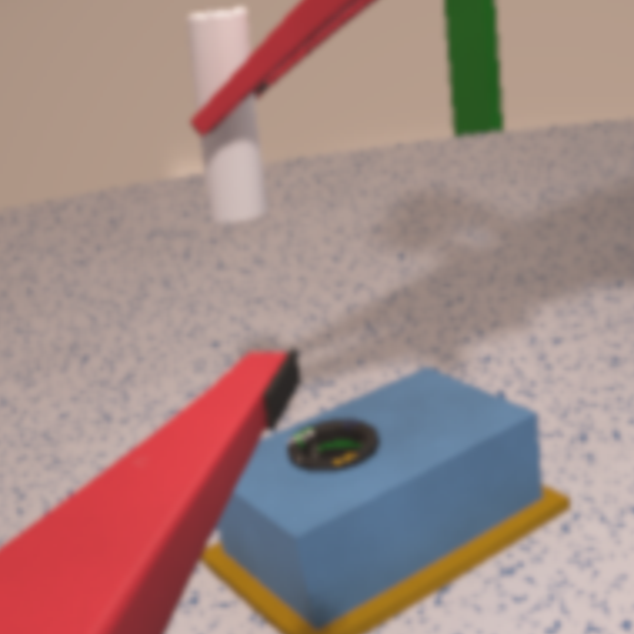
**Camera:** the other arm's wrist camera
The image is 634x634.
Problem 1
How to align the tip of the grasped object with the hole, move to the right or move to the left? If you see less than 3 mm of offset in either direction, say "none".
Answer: right

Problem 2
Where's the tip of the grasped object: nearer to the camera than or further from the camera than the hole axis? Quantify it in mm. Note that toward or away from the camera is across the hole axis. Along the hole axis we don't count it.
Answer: Unclear from this view: probably between 5.0 mm nearer and 5.0 mm further. I'd look again from closer, or from another side.
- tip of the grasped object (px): (238, 212)
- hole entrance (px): (332, 440)
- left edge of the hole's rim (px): (300, 446)
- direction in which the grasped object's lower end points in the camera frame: [0.02, 0.90, 0.44]
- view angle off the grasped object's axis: 75°
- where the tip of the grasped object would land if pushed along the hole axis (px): (282, 454)
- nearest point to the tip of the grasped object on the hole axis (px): (295, 201)
